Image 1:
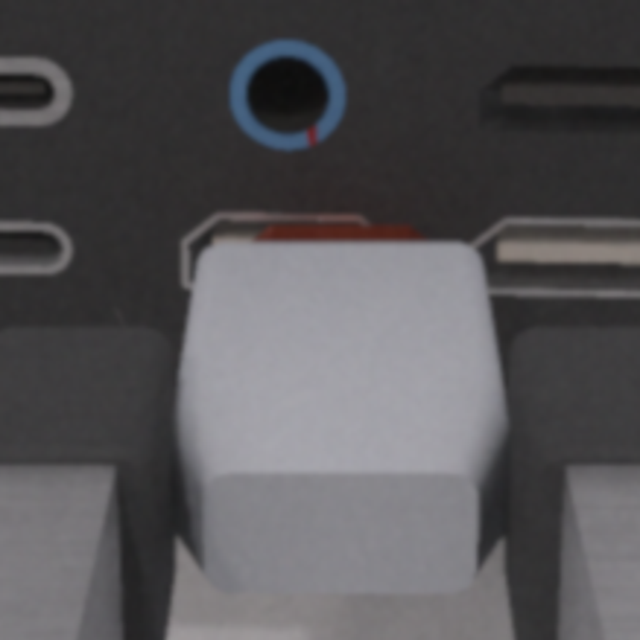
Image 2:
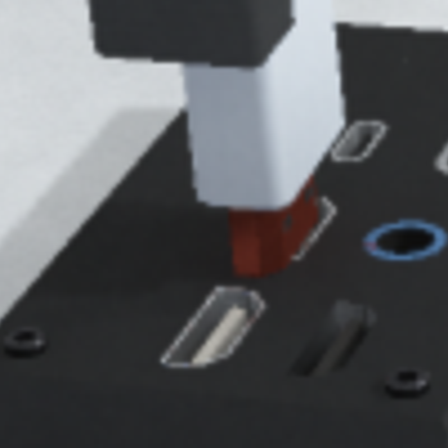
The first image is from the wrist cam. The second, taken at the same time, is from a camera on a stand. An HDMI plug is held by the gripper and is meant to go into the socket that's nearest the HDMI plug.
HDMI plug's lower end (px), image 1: (340, 252)
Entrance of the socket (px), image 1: (288, 252)
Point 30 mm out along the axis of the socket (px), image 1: (254, 454)
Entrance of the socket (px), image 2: (291, 230)
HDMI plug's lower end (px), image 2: (281, 243)
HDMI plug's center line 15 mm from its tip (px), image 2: (266, 110)
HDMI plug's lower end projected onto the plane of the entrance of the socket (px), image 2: (281, 247)
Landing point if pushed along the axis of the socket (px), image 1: (340, 249)

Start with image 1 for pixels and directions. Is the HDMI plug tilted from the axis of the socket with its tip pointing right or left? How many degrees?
Left, 2°

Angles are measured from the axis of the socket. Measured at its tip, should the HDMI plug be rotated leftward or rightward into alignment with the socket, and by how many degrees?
Rightward, 2°

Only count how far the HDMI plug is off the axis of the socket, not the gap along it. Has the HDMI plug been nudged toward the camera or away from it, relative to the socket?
Toward it

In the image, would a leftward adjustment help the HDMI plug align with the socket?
Yes

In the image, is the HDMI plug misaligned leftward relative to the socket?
No
